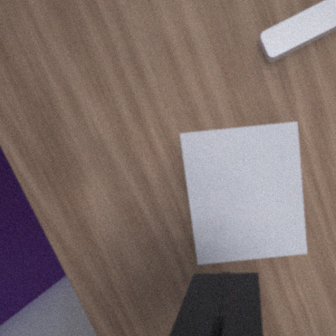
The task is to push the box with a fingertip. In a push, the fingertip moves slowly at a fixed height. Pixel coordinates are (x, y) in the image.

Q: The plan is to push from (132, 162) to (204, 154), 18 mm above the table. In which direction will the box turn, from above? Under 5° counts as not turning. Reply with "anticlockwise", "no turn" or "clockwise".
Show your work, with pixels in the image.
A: In the image, it goes mostly right.
The center of mass is at (245, 193).
The push's line passes above the center of mass.
Pushing right, above the center of mass, turns it clockwise.
Answer: clockwise
